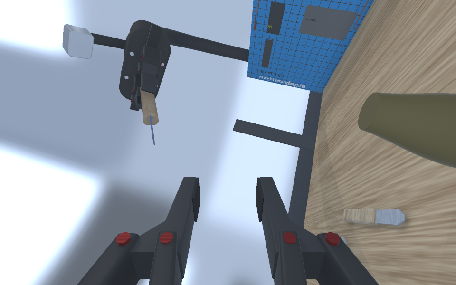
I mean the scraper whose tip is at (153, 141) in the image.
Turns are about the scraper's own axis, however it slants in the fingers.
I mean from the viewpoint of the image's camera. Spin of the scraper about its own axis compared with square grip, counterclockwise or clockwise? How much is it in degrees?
counterclockwise, 21 deg
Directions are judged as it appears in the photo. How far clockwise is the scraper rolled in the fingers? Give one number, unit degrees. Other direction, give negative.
-21
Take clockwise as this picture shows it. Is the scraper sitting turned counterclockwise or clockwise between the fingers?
counterclockwise
